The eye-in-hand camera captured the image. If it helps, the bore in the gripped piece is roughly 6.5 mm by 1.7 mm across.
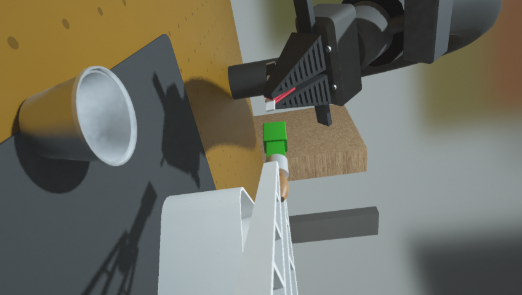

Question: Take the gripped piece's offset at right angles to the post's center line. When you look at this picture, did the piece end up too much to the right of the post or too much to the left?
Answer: right
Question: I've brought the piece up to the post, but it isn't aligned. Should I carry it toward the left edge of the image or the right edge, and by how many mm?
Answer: The left edge, 3.0 mm
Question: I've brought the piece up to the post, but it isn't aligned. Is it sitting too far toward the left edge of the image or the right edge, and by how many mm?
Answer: The right edge, 3.0 mm
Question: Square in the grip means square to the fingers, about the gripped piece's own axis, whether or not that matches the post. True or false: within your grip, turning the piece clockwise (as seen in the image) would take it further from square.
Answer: True
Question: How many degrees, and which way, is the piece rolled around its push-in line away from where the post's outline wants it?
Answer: 10° clockwise.
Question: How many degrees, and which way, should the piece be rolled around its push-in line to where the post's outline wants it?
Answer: 10° counterclockwise.
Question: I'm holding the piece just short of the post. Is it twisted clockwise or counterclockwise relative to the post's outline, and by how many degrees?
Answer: Clockwise, 10 degrees.
